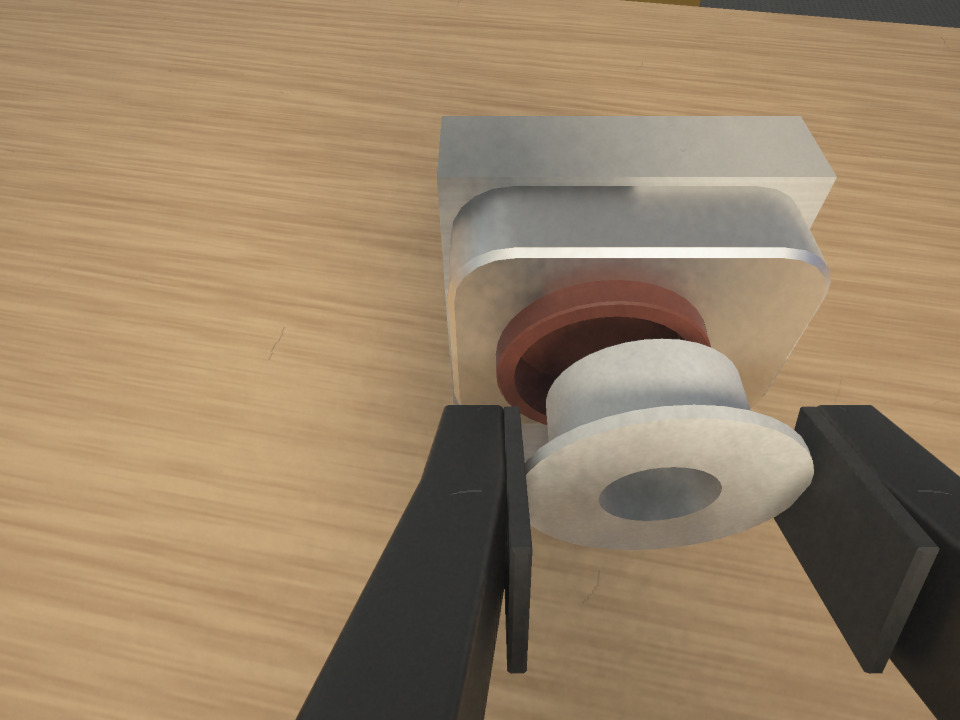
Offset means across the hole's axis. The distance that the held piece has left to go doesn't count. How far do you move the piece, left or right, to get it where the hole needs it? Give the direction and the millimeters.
6 mm left
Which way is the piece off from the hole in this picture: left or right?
right
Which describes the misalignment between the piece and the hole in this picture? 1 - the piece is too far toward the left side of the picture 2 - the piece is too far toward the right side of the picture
2
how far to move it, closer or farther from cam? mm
farther, 3 mm
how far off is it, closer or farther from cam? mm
closer, 3 mm
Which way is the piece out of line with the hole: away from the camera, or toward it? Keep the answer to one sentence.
It is out of line toward the camera.
